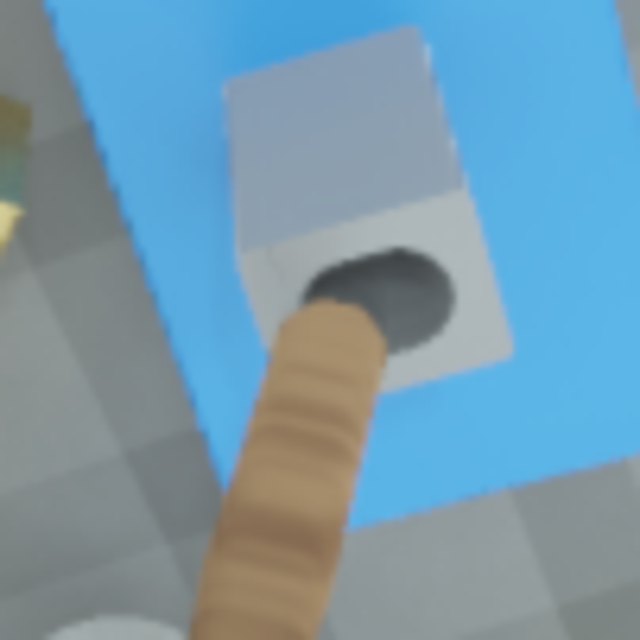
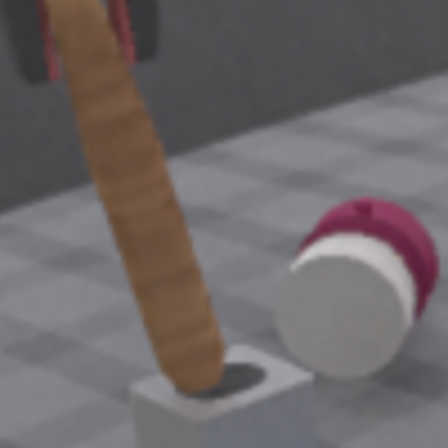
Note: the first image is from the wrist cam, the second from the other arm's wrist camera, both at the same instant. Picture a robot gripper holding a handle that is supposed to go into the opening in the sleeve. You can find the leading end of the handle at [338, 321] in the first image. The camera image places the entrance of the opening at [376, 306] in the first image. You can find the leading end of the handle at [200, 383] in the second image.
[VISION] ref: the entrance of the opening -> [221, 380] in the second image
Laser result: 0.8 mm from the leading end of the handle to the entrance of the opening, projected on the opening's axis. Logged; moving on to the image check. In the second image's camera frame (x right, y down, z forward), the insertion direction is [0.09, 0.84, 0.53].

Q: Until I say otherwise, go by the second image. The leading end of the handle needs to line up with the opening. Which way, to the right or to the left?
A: right
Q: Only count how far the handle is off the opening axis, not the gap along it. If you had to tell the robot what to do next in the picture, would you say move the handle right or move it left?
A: I'd say move it right.
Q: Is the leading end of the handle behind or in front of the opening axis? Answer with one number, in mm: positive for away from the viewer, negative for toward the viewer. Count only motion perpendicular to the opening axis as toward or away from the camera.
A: -2
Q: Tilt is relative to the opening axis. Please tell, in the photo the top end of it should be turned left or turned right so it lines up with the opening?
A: right
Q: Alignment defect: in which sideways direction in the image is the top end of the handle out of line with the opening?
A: Left
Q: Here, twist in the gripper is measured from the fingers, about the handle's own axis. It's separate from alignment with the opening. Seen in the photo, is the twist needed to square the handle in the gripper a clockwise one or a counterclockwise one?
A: It's a counterclockwise twist.
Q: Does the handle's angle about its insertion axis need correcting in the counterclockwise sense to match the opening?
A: Yes.
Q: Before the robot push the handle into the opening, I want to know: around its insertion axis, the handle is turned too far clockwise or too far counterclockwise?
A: Too far clockwise
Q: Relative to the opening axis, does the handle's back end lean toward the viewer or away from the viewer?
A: toward
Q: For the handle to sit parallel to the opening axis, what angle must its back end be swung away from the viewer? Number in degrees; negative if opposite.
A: +7
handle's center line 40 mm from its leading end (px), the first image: [258, 607]
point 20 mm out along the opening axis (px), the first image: [399, 424]
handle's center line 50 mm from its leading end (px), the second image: [94, 67]
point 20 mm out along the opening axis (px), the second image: [209, 250]
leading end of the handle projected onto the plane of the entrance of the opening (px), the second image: [201, 388]
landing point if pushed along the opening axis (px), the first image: [337, 316]
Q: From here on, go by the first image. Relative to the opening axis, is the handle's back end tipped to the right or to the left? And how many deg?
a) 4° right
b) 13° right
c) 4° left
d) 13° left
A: d
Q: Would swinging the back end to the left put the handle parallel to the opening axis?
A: no
